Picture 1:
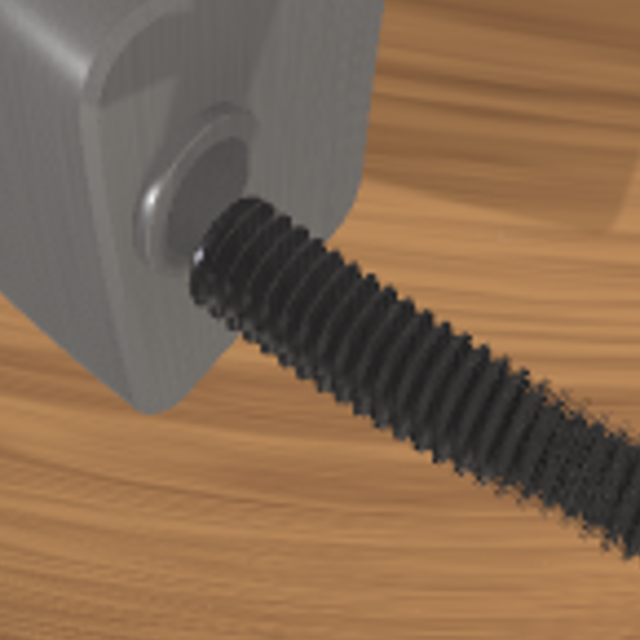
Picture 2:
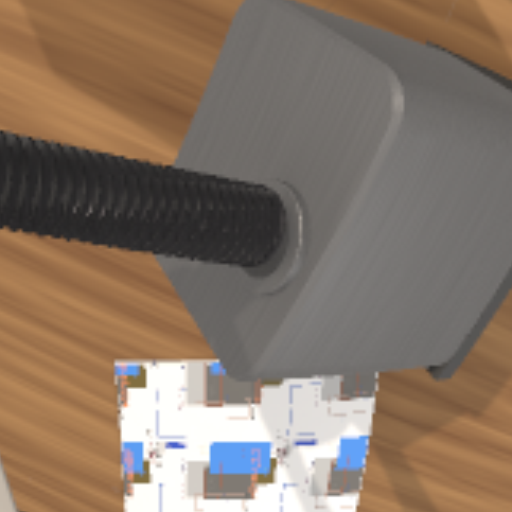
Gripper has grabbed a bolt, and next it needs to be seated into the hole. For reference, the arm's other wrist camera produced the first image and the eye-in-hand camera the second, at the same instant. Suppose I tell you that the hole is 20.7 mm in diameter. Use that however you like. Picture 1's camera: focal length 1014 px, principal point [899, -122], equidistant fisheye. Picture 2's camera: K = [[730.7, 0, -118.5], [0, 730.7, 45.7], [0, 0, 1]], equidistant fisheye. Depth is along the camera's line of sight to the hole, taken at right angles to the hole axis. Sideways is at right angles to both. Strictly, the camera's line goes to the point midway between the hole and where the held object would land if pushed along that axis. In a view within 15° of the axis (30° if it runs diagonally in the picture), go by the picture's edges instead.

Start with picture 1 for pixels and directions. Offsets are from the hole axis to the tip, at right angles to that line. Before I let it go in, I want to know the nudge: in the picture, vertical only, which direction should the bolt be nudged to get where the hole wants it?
Up
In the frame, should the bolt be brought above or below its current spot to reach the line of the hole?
Above
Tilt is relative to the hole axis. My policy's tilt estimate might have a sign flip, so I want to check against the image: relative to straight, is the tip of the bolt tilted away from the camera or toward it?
The tip is tilted toward the camera.
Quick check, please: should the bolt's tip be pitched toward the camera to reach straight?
No
